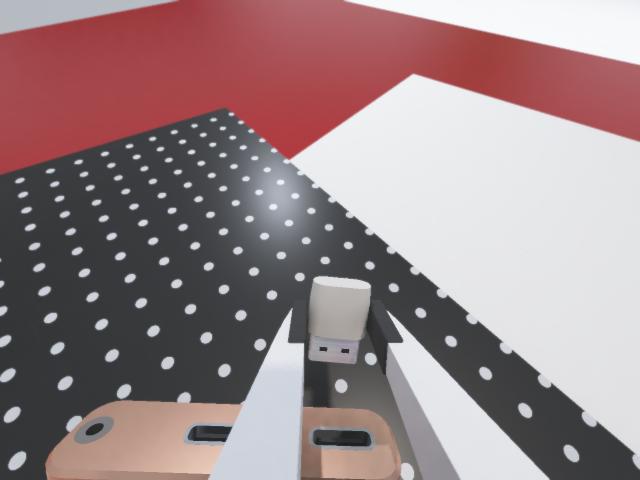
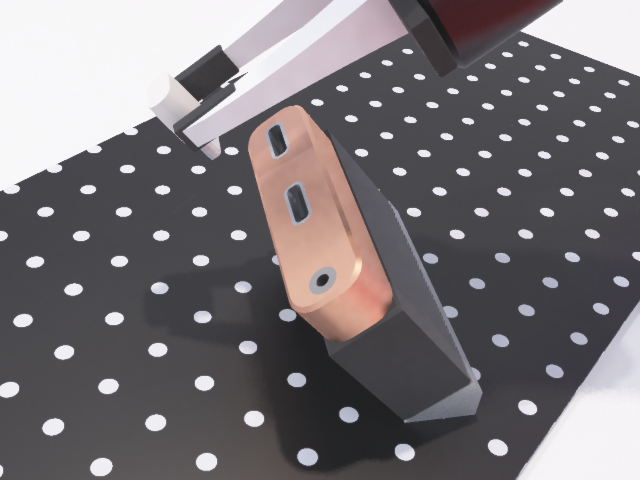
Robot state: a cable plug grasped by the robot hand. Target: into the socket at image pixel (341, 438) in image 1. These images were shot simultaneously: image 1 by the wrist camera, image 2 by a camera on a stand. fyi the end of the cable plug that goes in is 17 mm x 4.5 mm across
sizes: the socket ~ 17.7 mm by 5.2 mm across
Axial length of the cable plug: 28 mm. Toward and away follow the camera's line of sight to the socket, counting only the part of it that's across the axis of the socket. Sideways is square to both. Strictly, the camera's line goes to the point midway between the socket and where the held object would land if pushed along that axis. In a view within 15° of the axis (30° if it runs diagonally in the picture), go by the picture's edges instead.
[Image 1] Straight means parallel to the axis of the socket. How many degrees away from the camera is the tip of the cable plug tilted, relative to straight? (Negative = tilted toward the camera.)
-2°
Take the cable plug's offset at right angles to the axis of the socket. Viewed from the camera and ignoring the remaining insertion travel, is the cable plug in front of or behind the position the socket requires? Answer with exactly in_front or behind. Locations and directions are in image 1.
behind
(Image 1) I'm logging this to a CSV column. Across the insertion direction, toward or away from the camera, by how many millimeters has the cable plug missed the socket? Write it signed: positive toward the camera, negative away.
-16.6
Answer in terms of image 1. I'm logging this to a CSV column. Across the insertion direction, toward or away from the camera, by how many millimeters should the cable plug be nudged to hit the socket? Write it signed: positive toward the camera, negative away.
16.6
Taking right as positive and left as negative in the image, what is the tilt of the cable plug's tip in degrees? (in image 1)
-3°
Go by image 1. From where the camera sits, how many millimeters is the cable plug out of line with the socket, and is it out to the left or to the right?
4.8 mm, to the left
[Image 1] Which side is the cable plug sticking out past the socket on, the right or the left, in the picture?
left
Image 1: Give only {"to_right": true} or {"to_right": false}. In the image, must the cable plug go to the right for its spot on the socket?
{"to_right": true}
